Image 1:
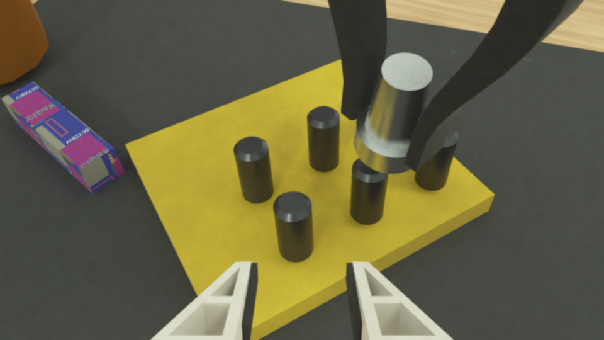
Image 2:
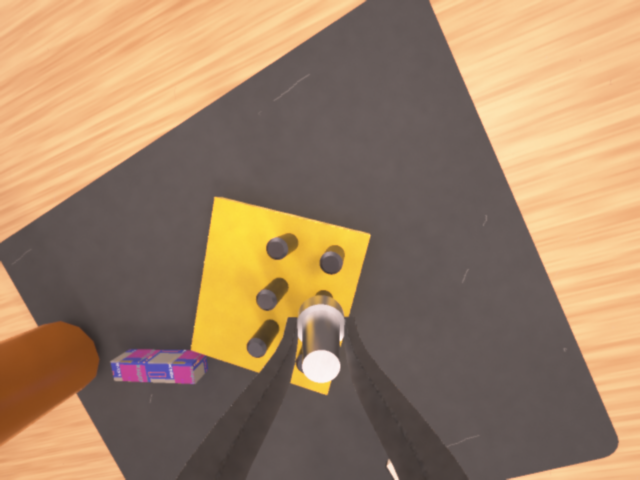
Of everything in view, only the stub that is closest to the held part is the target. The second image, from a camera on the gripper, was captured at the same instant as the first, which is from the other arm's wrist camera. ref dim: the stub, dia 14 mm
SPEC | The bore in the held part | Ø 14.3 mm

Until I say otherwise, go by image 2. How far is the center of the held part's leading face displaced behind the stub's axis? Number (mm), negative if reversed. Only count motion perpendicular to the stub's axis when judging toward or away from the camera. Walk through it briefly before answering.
Image 2: leading end at [320, 316], stub at [317, 316]
Image 1: leading end at [389, 143], stub at [370, 165]
Let g be the gap along the axis, d the offset away from image 2's camera, and s the offset to the right in image 2
s ≈ 1.7 mm
In image 2 it looks -0.9 mm out along the axis: 0.45 g + 0.89 d - 0.01 s = -0.9
In image 1 it looks 8.3 mm out along the axis: 0.67 g - 0.42 d - 0.61 s = 8.3
Solving: g = 10.1 mm, d = -6.1 mm
Answer: -6.1

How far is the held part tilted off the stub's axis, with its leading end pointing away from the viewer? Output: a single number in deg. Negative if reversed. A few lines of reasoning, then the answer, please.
Leading end at [320, 316]
30 mm back along its center line: [321, 353]
If it were straight, that would be at [310, 346]
The difference has a component of 2.6 px away from the viewer
At about 2.08 px/mm, that's 2.6 / 2.08 = 1.2 mm
Its back end leans asin(1.2 / 30) = 2° that way, so its leading end points toward the viewer
Answer: -2

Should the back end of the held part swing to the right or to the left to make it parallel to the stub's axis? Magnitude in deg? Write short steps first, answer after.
Leading end at [320, 316]
30 mm back along its center line: [321, 353]
If it were straight, that would be at [310, 346]
The difference has a component of 11.6 px to the right
At about 2.31 px/mm, that's 11.6 / 2.31 = 5.0 mm
Its back end leans asin(5.0 / 30) = 10° that way, so its leading end points to the left
Answer: 10° left
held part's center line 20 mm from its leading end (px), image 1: [397, 109]
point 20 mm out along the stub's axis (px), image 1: [374, 126]
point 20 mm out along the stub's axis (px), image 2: [311, 334]
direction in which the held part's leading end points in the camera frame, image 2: [0.00, -0.22, 0.97]
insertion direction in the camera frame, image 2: [0.15, -0.13, 0.98]
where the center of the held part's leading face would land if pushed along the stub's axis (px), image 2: [323, 308]
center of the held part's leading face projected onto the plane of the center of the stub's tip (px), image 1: [387, 162]
